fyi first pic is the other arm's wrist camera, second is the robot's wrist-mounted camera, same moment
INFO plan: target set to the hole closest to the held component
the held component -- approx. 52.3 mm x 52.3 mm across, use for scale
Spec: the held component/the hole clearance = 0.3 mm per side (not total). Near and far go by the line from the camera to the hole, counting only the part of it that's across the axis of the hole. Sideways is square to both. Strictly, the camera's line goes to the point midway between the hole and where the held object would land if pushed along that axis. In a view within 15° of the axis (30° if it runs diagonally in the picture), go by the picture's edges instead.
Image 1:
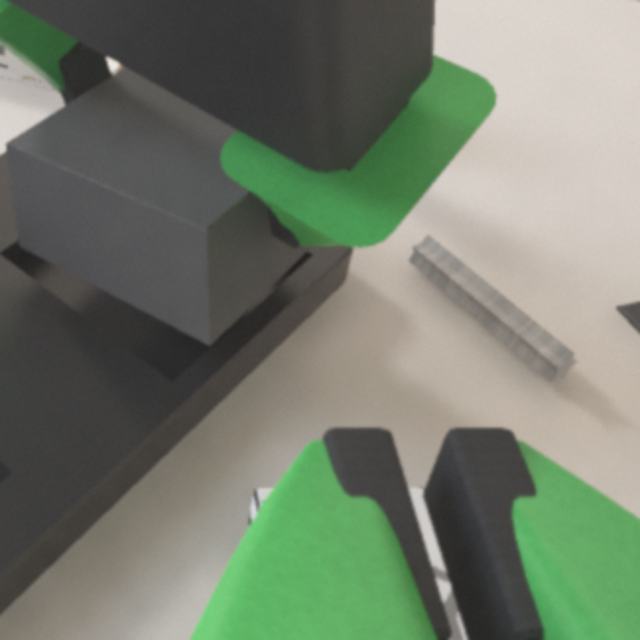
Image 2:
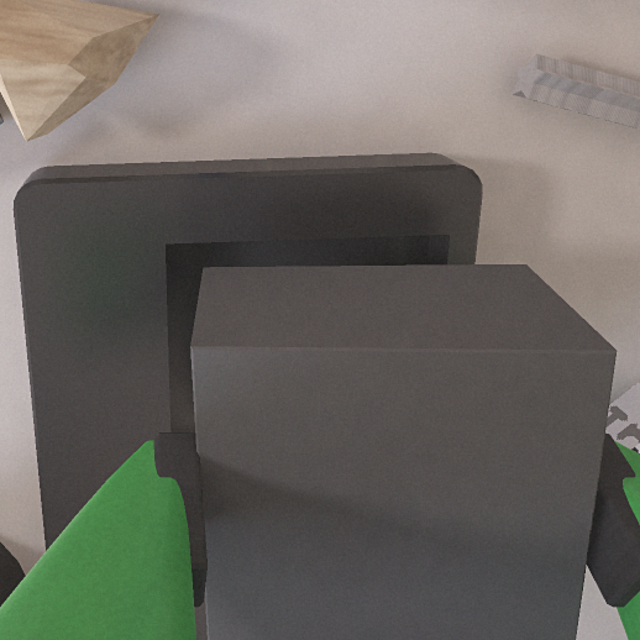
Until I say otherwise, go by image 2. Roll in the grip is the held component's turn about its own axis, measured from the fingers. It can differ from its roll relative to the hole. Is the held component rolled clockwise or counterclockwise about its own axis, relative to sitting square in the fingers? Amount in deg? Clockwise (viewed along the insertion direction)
Counterclockwise, 4°
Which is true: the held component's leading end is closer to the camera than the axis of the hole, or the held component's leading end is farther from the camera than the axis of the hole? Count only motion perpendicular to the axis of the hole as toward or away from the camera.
Farther
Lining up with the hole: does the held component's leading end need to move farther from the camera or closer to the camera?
Closer
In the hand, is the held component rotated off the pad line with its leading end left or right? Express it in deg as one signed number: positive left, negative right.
-8
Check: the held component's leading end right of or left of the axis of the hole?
Right
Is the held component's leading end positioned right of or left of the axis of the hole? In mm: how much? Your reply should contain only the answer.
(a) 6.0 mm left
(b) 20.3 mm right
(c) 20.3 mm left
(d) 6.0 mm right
d
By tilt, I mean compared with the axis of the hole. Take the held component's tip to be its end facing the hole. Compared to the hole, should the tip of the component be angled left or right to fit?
Left.
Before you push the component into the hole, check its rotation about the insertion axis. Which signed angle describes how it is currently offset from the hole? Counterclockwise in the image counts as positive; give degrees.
+2°
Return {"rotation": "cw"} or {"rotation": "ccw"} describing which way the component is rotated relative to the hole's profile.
{"rotation": "ccw"}
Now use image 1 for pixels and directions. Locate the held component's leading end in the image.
(182, 231)
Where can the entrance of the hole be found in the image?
(156, 253)
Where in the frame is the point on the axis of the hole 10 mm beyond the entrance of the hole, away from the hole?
(159, 222)
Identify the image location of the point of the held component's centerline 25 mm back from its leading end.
(177, 137)
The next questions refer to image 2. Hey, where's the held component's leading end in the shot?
(355, 400)
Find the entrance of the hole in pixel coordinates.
(303, 365)
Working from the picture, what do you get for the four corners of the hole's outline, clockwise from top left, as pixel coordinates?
(165, 244), (450, 234), (427, 475), (172, 482)
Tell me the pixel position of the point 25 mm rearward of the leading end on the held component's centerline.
(383, 500)
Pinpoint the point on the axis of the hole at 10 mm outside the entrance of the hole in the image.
(315, 394)
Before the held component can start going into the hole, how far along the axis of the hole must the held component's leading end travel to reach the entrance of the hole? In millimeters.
11.8 mm
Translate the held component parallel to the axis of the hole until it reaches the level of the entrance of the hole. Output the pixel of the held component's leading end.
(337, 365)
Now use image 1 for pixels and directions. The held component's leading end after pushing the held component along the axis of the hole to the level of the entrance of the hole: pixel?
(177, 269)
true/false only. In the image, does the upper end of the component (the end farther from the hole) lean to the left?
true
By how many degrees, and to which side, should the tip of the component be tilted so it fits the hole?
7° to the left
